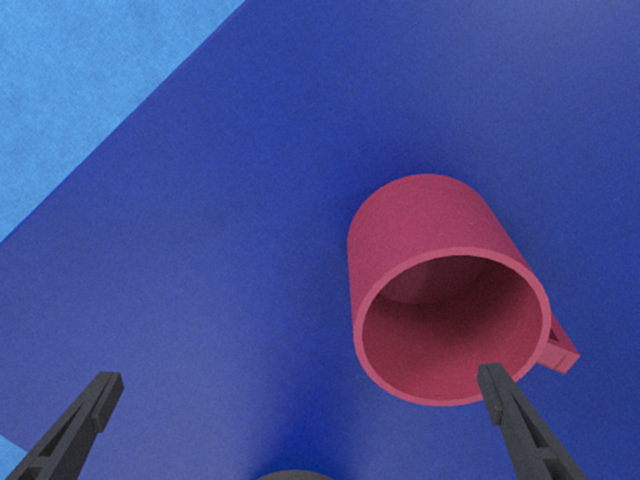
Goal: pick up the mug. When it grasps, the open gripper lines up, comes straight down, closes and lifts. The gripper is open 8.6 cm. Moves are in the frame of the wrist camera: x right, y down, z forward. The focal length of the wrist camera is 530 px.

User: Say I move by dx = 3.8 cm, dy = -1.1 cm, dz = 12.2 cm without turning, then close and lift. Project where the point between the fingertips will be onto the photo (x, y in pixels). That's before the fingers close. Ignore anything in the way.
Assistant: (389, 286)

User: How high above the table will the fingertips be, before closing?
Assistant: 5.0 cm

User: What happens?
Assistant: It's held firmly, and lifts cleanly.

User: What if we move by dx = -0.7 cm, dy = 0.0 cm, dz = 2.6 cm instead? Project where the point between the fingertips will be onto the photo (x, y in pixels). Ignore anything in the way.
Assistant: (277, 352)

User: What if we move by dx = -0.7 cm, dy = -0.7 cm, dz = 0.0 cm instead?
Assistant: (271, 346)
